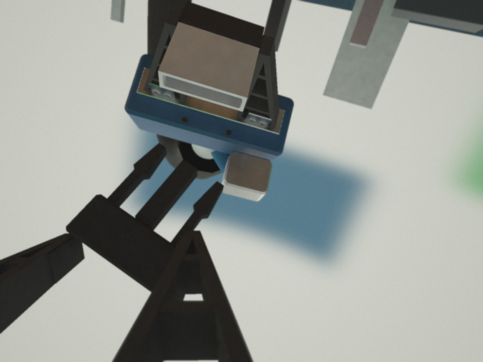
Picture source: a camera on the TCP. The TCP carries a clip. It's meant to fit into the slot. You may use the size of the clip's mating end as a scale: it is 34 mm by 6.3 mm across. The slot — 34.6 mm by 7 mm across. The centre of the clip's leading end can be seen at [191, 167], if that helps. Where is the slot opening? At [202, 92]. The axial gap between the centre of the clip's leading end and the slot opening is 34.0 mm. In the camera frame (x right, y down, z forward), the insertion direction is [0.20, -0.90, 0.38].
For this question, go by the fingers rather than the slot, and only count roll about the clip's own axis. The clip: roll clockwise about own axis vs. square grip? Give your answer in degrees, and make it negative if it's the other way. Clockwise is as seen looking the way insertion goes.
12
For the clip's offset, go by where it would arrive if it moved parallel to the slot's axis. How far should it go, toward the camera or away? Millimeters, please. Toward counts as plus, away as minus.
+1.8 mm
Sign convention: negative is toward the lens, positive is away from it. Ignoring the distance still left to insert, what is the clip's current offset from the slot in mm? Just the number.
1.8
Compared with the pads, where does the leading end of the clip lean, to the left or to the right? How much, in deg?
33 degrees right
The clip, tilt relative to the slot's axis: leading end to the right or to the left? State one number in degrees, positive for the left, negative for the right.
-21
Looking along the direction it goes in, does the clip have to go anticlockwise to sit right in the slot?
No
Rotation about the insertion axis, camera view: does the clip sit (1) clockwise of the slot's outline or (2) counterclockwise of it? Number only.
2
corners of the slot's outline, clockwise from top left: [162, 74], [243, 99], [239, 108], [163, 85]
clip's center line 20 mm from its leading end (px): [157, 207]
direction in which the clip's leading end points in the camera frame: [0.53, -0.75, 0.40]
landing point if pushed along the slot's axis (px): [211, 98]
